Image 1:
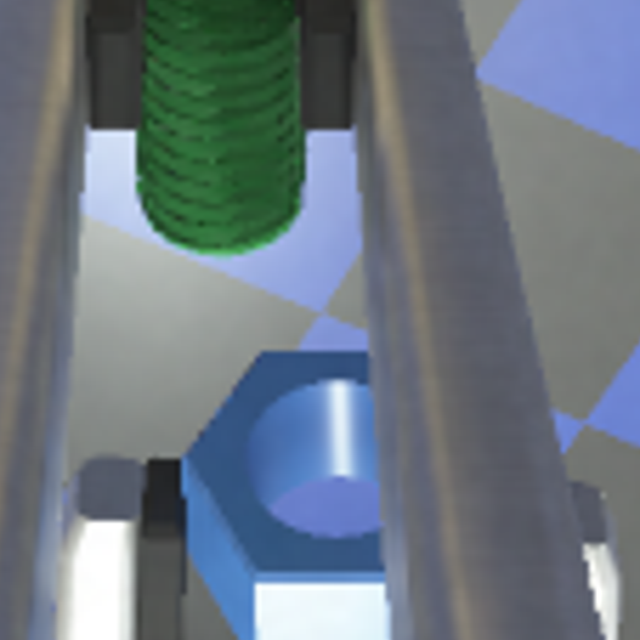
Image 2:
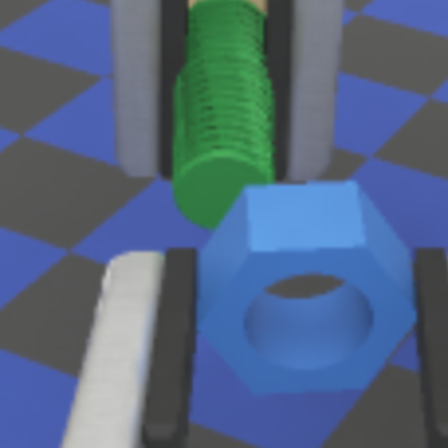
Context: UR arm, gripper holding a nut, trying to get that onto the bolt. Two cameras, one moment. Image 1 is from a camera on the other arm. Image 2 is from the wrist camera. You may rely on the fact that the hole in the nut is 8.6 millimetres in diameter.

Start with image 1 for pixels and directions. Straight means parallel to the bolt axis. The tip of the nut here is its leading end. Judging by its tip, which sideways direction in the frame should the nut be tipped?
Right

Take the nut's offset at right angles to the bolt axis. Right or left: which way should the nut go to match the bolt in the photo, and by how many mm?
Left, 5.4 mm

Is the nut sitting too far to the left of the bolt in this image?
No

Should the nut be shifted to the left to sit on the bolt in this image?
Yes

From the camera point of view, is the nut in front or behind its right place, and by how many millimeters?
In front, 4.7 mm
